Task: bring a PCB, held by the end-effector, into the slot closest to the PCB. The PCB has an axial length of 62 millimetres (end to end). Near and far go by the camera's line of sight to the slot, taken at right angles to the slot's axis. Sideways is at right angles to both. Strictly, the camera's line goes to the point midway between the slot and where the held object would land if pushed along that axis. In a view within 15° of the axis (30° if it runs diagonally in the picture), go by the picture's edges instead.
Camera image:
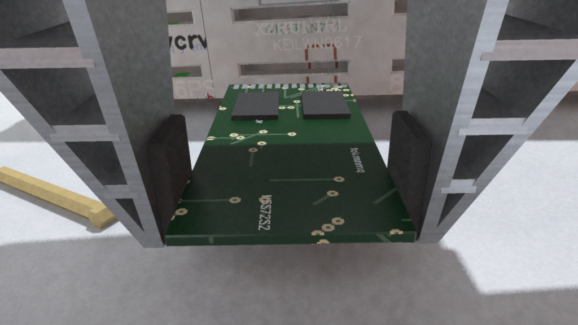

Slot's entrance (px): (292, 69)
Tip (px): (288, 86)
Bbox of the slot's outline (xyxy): [239, 61, 348, 76]
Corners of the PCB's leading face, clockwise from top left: (229, 84), (347, 82), (346, 88), (229, 90)
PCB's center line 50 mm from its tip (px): (289, 188)
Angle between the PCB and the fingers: 90.0°
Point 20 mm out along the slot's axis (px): (281, 89)
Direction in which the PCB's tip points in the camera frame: [-0.01, -0.45, 0.89]
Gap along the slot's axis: 0.016 m

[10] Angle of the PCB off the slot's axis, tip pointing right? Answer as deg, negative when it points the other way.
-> -7.8

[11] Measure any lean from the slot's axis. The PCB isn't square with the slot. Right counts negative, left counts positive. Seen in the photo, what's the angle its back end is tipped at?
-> -7.8°

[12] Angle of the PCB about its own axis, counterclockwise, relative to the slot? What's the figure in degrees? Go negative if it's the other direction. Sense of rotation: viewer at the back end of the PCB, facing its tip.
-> -3.1

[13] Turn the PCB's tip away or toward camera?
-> toward
